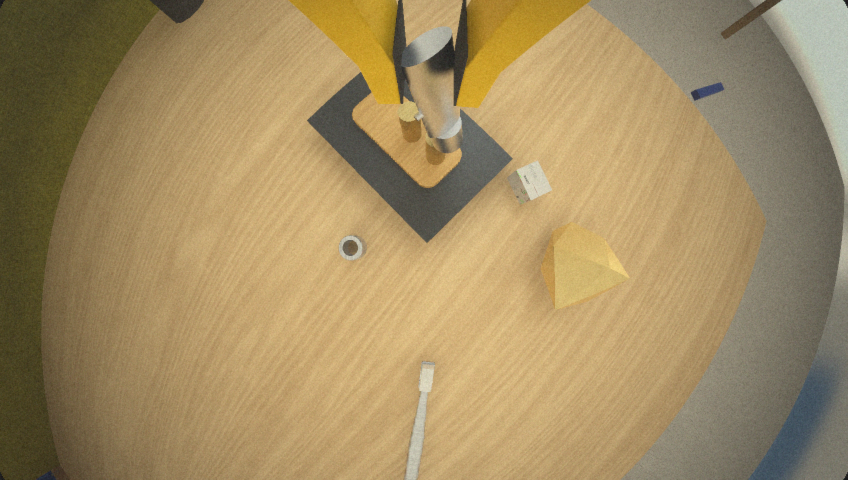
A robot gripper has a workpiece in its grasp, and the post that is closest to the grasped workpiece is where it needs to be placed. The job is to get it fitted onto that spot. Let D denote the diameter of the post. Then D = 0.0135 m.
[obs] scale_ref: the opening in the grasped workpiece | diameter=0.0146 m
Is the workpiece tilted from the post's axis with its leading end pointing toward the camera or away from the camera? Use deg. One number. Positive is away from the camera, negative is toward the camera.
-2

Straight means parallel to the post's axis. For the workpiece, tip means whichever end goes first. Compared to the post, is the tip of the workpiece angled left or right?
Right.

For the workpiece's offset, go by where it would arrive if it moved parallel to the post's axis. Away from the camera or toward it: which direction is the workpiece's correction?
Away from the camera.

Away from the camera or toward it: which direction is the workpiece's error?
Toward the camera.
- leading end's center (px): [447, 139]
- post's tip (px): [437, 137]
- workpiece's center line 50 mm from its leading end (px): [437, 93]
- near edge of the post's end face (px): [435, 147]
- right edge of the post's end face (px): [448, 138]
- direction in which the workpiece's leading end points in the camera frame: [0.15, 0.07, 0.99]
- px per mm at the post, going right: 1.7
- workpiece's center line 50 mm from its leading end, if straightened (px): [454, 99]
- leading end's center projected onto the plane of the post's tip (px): [447, 140]
